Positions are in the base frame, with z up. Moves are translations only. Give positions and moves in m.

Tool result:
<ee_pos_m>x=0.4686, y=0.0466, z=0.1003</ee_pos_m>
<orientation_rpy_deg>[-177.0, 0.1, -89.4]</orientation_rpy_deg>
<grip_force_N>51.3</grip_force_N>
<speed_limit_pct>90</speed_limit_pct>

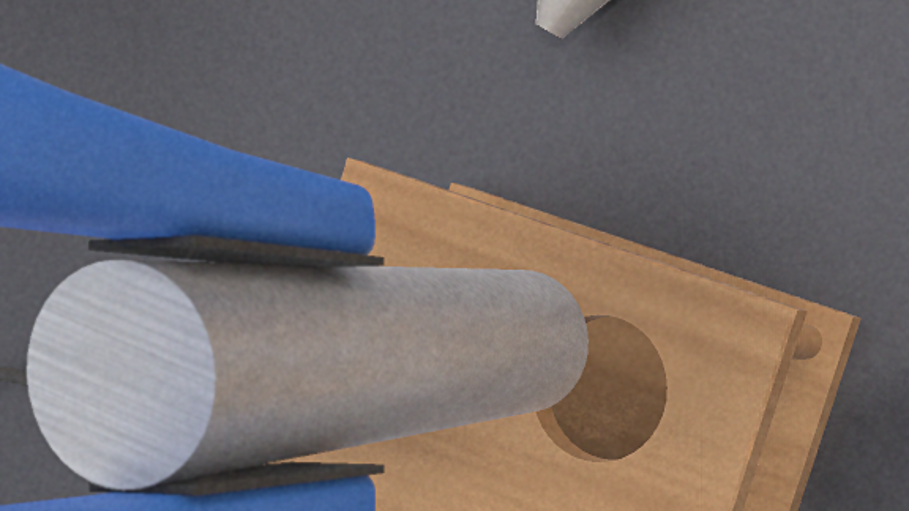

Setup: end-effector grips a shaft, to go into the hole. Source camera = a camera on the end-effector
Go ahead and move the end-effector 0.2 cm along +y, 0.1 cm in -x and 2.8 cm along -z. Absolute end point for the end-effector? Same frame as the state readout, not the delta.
x=0.4676, y=0.0486, z=0.0723
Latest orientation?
[-177.0, 0.1, -89.4]
